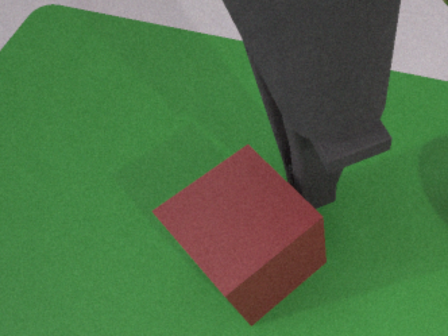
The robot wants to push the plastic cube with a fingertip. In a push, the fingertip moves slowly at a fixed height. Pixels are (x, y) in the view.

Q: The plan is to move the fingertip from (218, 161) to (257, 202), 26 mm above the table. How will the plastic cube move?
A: It slides, and turns clockwise by about 25° (seen from above).
